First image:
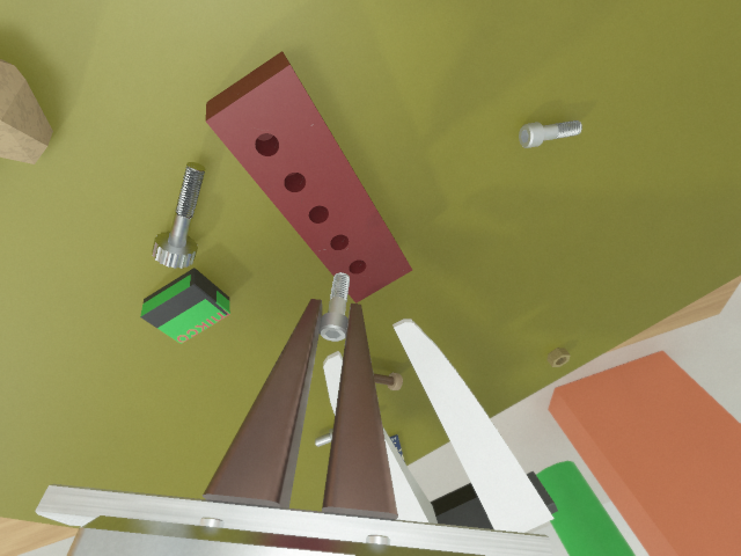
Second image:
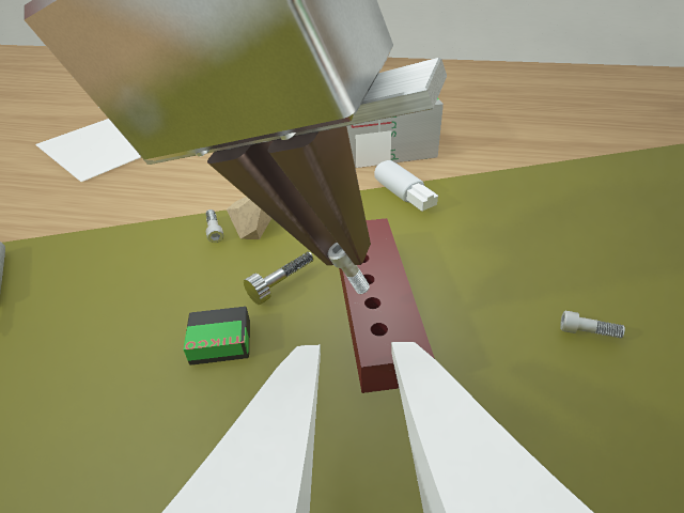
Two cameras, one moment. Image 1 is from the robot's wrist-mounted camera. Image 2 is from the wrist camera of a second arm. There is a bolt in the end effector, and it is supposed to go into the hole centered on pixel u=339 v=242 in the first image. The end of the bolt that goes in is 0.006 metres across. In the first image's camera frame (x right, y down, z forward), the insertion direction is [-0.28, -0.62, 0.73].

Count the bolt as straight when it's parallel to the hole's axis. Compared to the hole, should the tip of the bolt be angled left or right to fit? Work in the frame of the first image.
Left.
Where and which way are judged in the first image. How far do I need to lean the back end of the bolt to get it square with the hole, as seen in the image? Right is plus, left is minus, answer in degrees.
22.2°
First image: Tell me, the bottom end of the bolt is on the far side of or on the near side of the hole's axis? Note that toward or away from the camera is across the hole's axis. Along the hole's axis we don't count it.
far side
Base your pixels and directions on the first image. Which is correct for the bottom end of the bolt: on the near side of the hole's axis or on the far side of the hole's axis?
far side
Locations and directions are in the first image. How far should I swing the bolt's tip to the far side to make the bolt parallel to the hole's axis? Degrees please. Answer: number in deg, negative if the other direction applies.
5.0
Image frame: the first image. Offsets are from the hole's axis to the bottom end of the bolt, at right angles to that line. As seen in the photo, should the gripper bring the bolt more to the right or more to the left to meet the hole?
It should bring it more to the right.
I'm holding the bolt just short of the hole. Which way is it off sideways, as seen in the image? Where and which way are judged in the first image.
Left.
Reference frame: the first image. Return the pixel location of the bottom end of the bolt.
[341, 277]
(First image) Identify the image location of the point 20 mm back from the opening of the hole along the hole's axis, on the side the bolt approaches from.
[352, 275]
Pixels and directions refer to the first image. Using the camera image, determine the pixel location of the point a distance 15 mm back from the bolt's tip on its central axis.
[336, 311]
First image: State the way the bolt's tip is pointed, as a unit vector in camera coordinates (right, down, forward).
[0.08, -0.77, 0.64]
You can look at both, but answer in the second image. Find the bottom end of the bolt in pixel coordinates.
[362, 288]
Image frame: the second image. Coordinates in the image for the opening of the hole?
[372, 303]
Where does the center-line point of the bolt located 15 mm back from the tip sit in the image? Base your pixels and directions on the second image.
[347, 265]
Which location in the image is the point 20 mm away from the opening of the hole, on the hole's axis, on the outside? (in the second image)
[372, 268]
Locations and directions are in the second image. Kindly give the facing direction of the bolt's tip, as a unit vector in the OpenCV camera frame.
[0.42, 0.66, 0.62]
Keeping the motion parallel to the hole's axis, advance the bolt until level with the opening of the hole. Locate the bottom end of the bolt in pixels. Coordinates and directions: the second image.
[363, 311]
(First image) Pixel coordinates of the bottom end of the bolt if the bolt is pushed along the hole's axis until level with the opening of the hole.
[334, 255]
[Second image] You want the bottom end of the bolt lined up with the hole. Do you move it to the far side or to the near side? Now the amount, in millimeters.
5 mm to the far side
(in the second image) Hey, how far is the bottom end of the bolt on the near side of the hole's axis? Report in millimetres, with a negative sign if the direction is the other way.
5
